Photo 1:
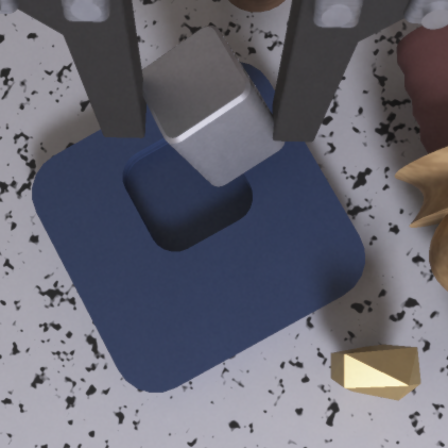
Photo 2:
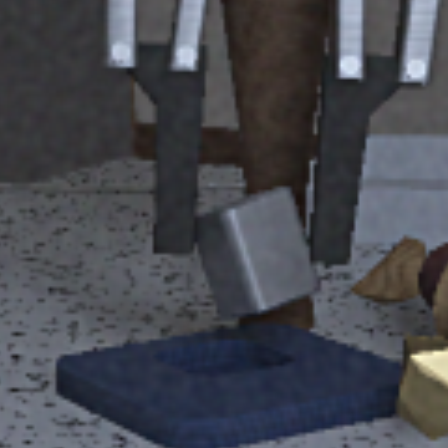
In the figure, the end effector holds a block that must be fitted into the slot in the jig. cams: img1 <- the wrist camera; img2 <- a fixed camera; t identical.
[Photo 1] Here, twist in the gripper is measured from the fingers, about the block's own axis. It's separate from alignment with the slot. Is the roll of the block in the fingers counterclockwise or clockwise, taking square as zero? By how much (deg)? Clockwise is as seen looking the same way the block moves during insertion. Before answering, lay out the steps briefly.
Across its leading end, its midline runs from [201, 157] to [268, 113]
Square in the fingers, that would run from [197, 141] to [272, 129]
So it's rolled about 27° counterclockwise
So: counterclockwise, 27 degrees
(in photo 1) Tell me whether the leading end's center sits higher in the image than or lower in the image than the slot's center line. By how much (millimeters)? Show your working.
Leading end at [234, 135], slot at [187, 186]
Gap along the axis ≈ 9.9 mm
Pushed straight in, it lands at [236, 147]
Its miss has a component of 37.7 px up in the image
Scale that way ≈ 4.01 px/mm
Offset = 37.7 / 4.01 = 9.4 mm
So: higher, 9.4 mm
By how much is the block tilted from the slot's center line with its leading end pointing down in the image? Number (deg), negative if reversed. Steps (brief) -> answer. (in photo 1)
Leading end at [234, 135]
20 mm back along its center line: [201, 95]
If it were straight, that would be at [229, 107]
The difference has a component of 14.6 px up in the image
At about 4.78 px/mm, that's 14.6 / 4.78 = 3.1 mm
Its rear end leans asin(3.1 / 20) = 9° that way, so its leading end points down in the image
So: 9
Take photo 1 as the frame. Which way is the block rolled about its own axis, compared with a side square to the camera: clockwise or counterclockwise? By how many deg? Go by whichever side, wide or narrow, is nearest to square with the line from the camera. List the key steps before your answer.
Across its leading end, its midline runs from [201, 157] to [268, 113]
Square to the camera, that would run from [203, 161] to [265, 109]
So it's rolled about 9° clockwise
So: clockwise, 9 degrees
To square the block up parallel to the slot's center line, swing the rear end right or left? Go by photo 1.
right
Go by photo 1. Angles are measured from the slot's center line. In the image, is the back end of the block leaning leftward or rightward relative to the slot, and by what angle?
Leftward, 17°
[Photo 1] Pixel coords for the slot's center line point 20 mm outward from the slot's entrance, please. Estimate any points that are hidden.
[176, 166]
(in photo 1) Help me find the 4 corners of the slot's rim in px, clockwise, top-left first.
[113, 166], [209, 112], [262, 206], [164, 261]
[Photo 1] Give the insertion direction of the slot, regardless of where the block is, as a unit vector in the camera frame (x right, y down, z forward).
[0.08, 0.10, 0.99]
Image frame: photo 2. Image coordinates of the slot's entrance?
[222, 357]
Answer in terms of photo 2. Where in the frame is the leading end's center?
[271, 305]
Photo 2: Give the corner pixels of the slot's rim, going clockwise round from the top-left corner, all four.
[142, 353], [240, 337], [304, 361], [203, 379]
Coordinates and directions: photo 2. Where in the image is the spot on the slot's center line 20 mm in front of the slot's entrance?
[222, 273]
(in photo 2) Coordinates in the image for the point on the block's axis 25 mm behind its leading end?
[238, 204]
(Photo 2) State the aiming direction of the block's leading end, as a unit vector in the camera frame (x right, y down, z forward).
[0.33, 0.94, 0.11]
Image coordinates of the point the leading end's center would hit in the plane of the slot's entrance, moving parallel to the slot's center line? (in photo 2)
[271, 345]
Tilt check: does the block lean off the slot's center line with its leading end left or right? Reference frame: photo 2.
right
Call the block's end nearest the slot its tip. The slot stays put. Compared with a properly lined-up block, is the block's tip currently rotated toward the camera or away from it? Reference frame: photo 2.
The tip is rotated 8° toward the camera.
